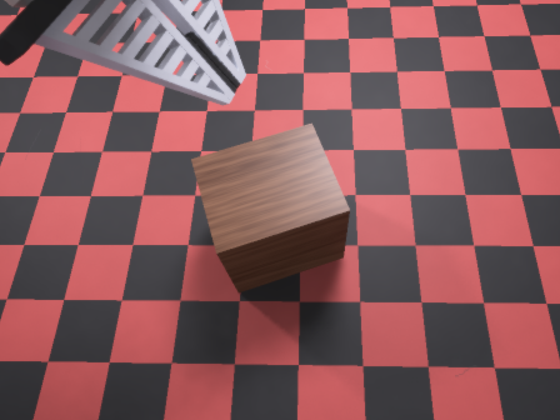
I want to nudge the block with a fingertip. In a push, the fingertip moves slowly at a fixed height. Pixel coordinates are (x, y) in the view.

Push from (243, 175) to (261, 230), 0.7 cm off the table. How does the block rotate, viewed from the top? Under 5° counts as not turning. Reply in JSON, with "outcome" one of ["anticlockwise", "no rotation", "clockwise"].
{"outcome": "anticlockwise"}
